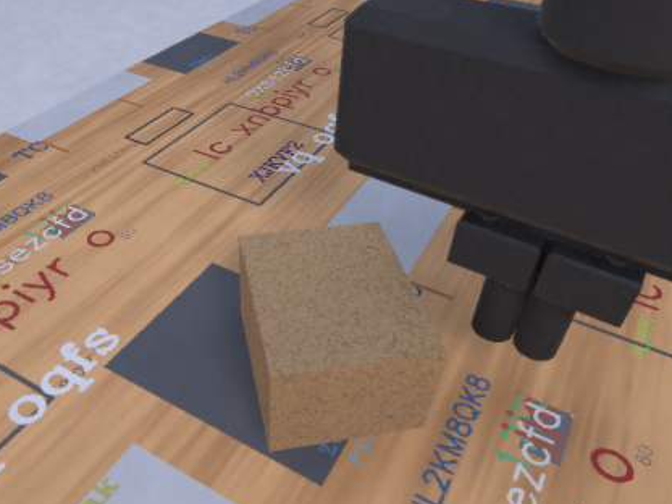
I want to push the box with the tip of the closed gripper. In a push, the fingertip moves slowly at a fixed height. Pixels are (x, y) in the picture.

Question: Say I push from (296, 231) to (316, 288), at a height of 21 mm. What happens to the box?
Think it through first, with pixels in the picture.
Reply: In the picture, it goes mostly down.
The center of mass is at (328, 328).
The push's line passes through the center of mass.
Pushing down, through the center of mass, slides it with almost no turn.
Answer: It slides along with almost no turn.
